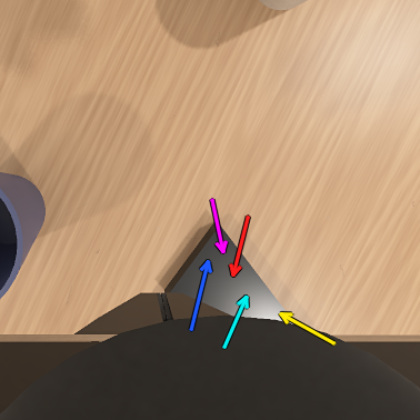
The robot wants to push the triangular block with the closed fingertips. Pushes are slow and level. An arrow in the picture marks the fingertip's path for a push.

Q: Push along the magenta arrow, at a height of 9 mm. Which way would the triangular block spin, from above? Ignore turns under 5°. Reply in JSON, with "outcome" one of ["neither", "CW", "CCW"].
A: {"outcome": "neither"}

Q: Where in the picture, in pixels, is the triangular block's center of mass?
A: [230, 286]

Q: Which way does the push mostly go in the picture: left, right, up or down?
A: down
